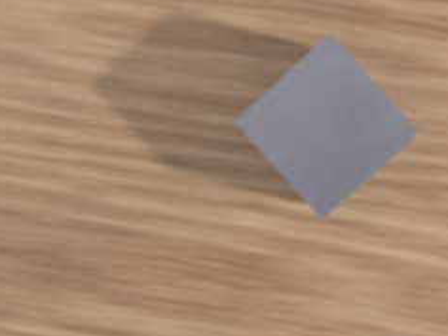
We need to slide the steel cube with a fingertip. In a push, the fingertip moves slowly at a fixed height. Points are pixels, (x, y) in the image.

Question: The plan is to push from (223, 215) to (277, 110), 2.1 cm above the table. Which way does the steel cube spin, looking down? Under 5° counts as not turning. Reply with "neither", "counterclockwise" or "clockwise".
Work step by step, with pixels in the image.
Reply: In the image, it goes mostly up.
The center of mass is at (332, 131).
The push's line passes left of the center of mass.
Pushing up, left of the center of mass, turns it clockwise.
Answer: clockwise
